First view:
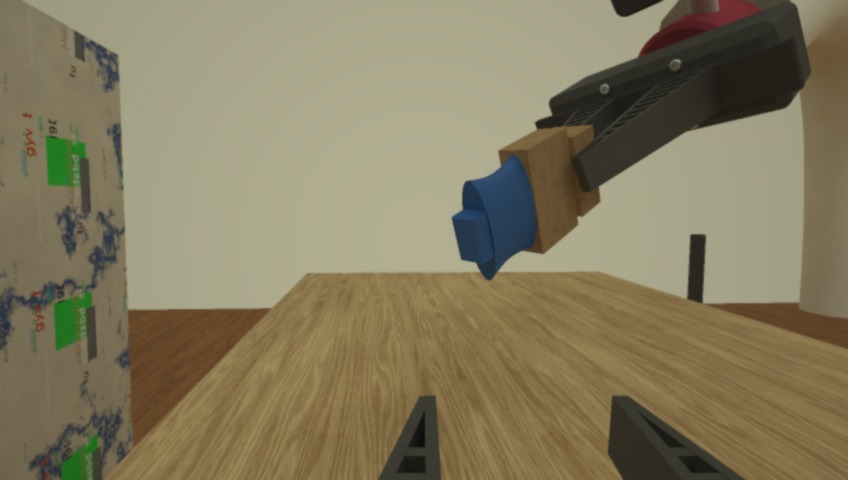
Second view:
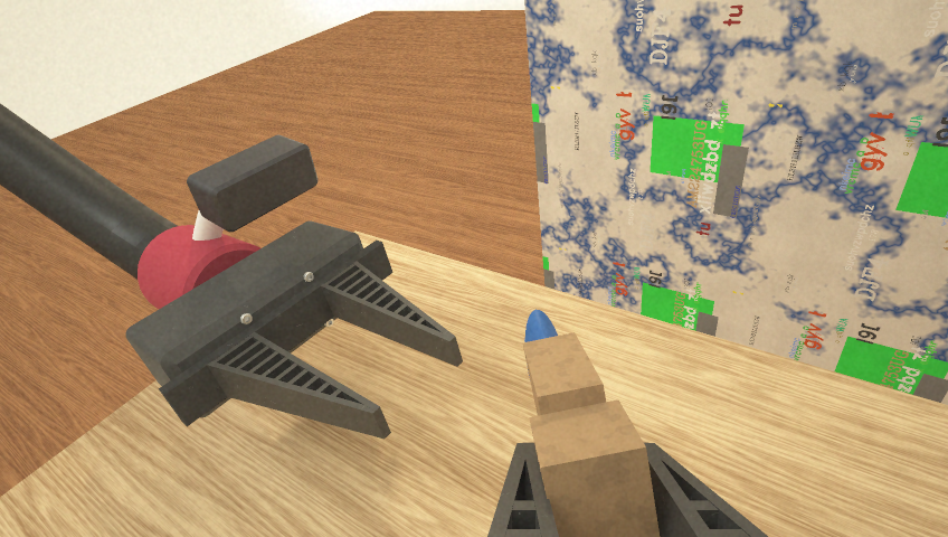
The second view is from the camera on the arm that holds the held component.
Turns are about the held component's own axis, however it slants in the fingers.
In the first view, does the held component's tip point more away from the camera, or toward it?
Toward

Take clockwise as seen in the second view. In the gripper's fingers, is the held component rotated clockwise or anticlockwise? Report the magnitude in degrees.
Anticlockwise, 12 deg
